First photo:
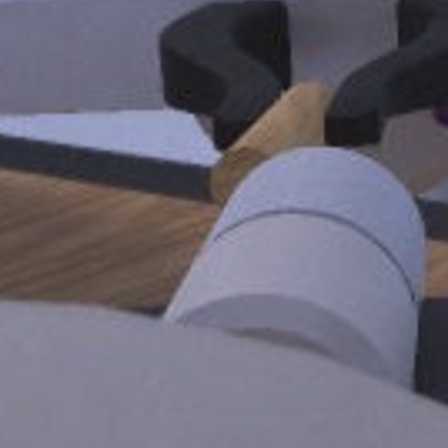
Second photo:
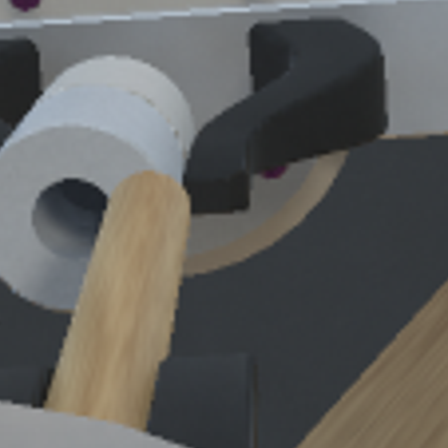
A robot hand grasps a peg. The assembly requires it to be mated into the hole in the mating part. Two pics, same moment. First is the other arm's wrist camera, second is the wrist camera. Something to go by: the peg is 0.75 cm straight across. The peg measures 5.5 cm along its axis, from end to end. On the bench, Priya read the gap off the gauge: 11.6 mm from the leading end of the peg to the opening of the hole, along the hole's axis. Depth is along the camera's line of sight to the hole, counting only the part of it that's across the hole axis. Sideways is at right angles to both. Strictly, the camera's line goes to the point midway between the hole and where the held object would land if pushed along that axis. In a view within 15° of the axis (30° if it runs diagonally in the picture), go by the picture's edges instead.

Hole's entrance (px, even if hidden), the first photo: (322, 245)
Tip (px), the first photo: (246, 184)
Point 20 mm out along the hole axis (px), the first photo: (340, 188)
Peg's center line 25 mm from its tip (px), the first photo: (279, 144)
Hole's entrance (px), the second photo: (73, 218)
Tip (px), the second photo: (149, 210)
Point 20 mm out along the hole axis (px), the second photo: (46, 274)
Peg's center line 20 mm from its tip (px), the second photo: (131, 288)
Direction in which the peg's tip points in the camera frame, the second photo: [-0.01, -0.30, 0.95]
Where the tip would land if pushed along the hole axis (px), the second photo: (158, 182)
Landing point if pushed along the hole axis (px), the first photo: (228, 217)
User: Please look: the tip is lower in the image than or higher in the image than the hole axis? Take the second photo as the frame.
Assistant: Higher
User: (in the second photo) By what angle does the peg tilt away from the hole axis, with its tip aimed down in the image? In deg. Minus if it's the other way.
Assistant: -4.6
